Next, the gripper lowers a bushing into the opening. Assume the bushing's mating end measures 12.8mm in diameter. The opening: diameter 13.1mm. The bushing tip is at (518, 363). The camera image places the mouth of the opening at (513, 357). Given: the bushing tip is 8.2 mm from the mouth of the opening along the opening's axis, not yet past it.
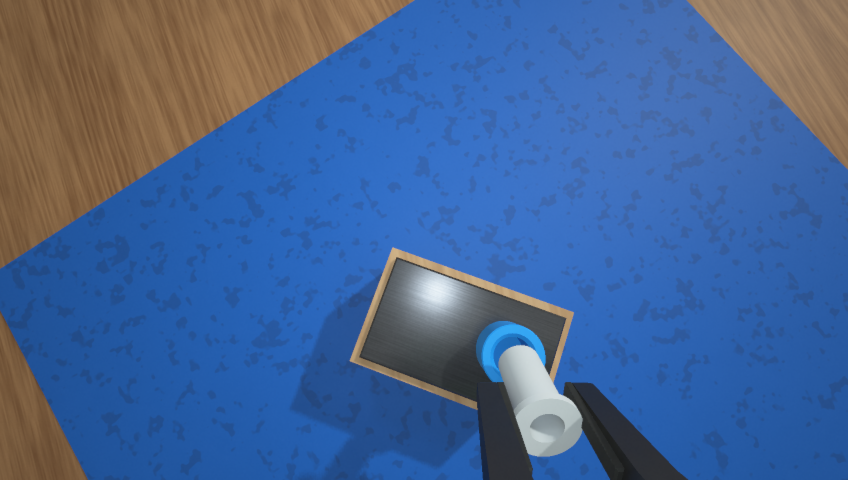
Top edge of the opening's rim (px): (513, 337)
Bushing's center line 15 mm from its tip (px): (533, 397)
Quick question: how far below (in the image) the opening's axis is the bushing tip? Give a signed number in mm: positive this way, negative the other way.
0.3
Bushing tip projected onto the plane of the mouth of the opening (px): (512, 358)
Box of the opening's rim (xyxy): [494, 337, 533, 377]
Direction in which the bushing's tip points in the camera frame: [-0.01, -0.28, 0.96]
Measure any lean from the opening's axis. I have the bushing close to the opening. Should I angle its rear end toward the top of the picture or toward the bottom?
Top
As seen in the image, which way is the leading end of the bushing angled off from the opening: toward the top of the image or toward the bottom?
top
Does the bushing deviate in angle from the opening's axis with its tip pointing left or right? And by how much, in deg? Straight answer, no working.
1° left
